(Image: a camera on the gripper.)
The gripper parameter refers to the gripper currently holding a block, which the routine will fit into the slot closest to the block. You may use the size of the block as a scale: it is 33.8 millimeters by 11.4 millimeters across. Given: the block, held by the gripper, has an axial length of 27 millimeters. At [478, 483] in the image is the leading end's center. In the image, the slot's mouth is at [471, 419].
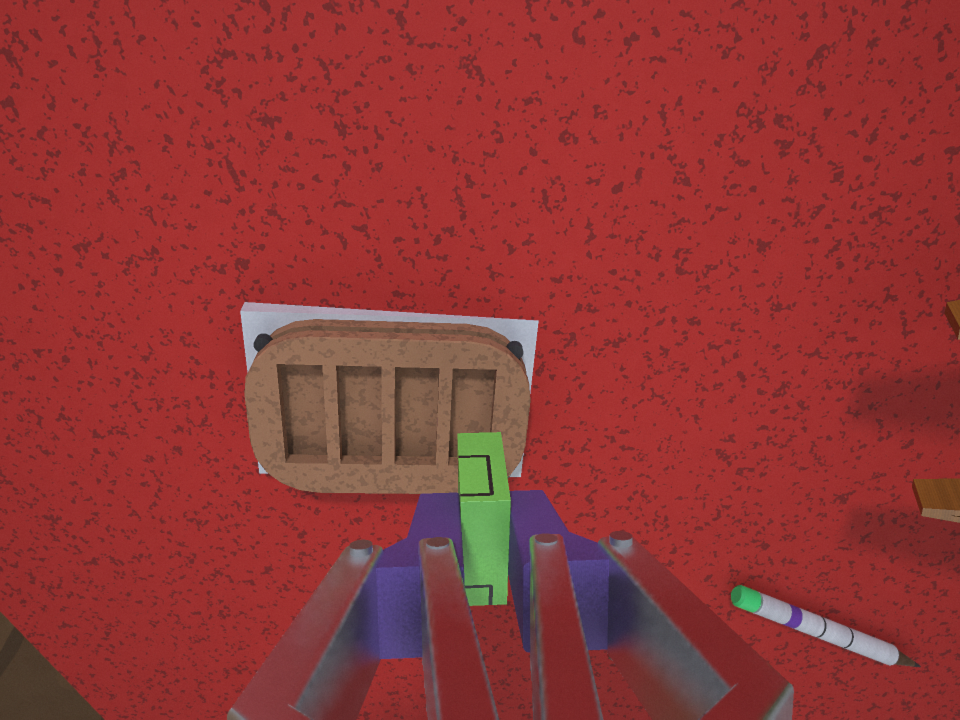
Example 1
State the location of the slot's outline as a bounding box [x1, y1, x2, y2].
[448, 368, 496, 466]
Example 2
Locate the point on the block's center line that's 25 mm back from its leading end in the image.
[484, 549]
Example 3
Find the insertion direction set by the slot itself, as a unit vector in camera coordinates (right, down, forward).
[-0.06, -0.48, 0.88]
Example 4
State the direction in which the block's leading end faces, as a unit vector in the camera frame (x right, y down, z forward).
[-0.06, -0.48, 0.87]
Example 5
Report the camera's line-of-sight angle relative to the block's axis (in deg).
39 degrees
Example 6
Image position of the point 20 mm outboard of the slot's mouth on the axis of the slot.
[474, 459]
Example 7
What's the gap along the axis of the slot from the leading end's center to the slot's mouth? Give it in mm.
27.0 mm
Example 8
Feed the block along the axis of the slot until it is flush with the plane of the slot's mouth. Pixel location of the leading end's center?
[474, 427]
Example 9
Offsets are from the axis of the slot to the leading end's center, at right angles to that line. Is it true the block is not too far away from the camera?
No
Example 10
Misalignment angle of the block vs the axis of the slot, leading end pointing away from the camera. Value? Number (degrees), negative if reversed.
0
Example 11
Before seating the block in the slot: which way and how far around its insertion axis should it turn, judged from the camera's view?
clockwise 3°
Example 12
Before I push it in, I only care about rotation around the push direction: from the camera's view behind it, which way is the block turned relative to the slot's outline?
Counterclockwise
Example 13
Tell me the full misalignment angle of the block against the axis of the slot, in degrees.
0 degrees
